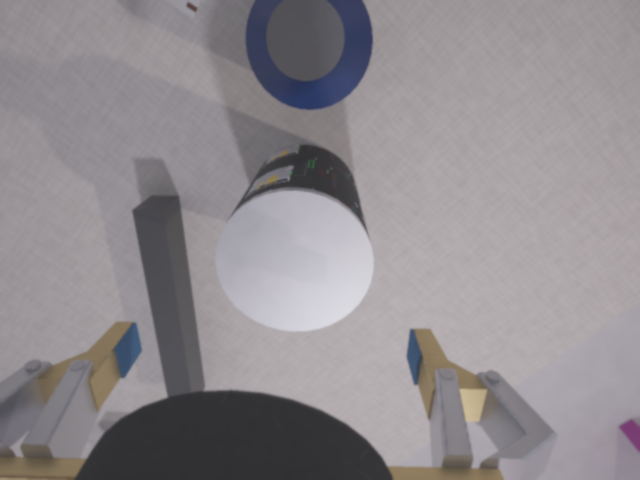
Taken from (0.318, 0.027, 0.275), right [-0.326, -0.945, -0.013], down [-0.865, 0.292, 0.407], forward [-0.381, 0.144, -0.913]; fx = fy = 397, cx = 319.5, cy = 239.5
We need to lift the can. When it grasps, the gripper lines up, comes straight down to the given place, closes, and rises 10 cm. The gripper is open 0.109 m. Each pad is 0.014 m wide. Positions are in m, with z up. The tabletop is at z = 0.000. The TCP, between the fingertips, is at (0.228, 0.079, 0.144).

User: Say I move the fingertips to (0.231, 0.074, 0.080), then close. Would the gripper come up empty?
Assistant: No.

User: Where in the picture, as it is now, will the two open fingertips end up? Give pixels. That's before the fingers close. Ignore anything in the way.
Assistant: (195, 256) and (394, 261)

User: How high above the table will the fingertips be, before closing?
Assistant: 0.080 m

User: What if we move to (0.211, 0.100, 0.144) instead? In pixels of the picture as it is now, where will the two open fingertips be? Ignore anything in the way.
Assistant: (116, 379) and (369, 385)

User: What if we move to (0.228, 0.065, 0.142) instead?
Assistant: (172, 324) and (441, 330)

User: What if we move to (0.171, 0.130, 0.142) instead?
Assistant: (109, 450) and (334, 456)

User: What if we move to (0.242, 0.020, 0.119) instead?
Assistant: (270, 237) and (524, 243)
